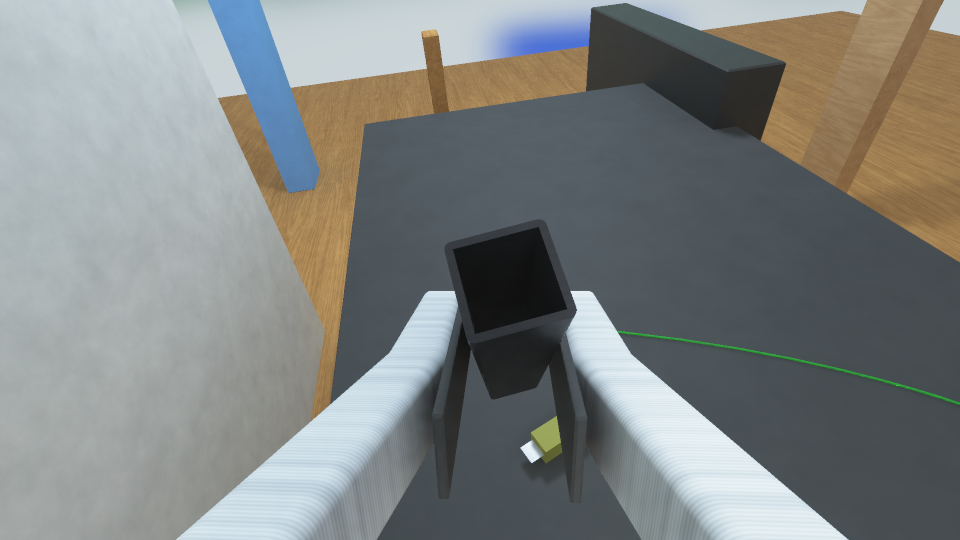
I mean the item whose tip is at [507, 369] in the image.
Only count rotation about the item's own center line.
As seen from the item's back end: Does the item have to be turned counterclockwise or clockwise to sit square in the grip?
clockwise
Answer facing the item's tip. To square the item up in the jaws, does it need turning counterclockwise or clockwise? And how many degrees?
16 degrees counterclockwise
